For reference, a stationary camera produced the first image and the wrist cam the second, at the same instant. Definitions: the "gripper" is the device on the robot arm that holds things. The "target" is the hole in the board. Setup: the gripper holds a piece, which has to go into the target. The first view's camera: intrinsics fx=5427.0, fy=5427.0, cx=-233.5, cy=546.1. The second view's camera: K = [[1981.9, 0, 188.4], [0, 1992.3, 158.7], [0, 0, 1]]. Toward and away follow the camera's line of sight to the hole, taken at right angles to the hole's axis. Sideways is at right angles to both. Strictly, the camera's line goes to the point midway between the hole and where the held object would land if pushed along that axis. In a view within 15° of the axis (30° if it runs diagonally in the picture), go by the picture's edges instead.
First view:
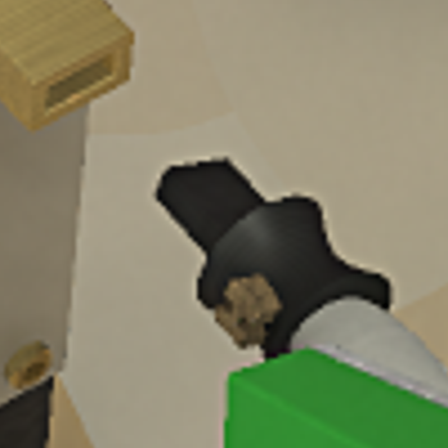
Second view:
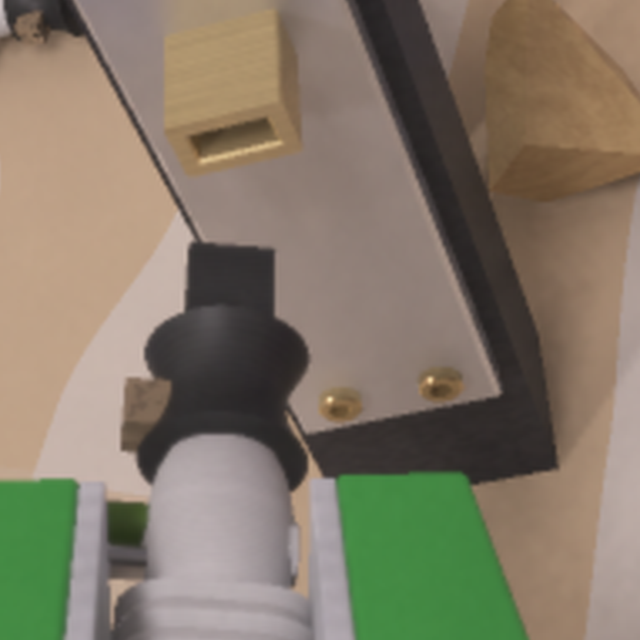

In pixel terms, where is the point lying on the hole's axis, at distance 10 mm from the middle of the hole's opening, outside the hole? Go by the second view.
(236, 233)
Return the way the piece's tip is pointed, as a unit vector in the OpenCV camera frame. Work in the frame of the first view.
[-0.53, -0.67, 0.51]
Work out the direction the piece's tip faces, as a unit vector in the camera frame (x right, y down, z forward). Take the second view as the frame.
[0.05, -0.73, 0.68]
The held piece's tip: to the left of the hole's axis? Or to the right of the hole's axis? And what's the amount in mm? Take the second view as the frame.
0 mm
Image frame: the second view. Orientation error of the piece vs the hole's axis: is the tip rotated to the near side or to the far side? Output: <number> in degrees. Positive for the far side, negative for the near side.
1
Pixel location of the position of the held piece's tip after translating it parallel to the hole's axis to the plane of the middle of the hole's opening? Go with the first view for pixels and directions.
(85, 64)
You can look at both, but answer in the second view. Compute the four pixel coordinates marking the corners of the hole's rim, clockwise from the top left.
(188, 137), (267, 118), (279, 143), (200, 161)
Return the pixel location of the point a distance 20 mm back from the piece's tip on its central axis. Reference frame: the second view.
(221, 473)
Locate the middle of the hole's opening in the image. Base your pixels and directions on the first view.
(81, 82)
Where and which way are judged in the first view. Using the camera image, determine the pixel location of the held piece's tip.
(189, 175)
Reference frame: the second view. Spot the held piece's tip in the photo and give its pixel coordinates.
(230, 256)
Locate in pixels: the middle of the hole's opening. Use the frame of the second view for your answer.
(233, 140)
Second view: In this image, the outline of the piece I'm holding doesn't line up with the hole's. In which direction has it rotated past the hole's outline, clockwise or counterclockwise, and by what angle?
Clockwise, 23°.
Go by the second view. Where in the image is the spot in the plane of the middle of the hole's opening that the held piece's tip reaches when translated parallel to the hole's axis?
(227, 122)
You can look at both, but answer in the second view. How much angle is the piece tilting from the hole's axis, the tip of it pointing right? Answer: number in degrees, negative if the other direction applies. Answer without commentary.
3
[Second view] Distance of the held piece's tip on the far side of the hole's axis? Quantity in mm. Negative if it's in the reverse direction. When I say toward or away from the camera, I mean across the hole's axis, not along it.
-2
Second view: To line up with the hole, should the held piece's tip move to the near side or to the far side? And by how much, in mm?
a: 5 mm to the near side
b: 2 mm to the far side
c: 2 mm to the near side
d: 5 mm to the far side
b
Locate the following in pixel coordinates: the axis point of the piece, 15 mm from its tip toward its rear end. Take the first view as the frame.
(298, 297)
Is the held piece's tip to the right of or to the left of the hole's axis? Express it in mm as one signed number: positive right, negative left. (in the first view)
1
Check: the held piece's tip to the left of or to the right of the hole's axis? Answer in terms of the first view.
Right
